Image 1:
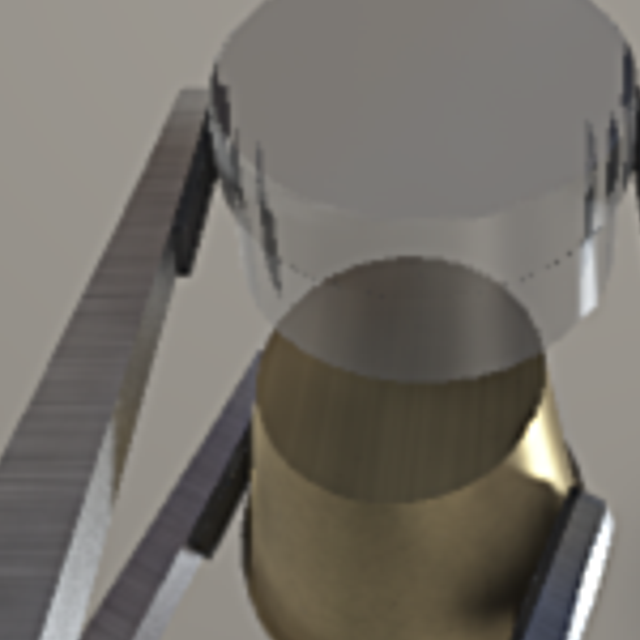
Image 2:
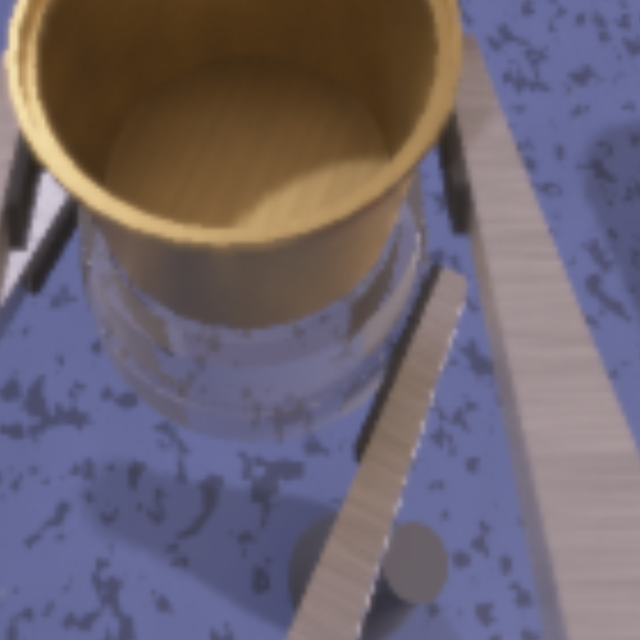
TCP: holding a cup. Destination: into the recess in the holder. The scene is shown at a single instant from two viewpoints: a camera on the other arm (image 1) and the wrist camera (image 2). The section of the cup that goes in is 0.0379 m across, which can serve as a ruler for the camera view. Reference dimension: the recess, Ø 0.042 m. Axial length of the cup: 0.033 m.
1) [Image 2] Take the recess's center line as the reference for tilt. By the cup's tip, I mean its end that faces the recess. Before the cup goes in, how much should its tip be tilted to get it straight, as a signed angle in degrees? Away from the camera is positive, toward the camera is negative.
+3°

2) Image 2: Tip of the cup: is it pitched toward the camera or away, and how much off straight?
Toward, 3°

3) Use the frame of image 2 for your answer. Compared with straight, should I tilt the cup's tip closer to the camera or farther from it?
Farther from the camera.

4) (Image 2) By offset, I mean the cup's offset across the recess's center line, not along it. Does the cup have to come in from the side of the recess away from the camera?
No

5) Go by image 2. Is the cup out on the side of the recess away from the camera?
No
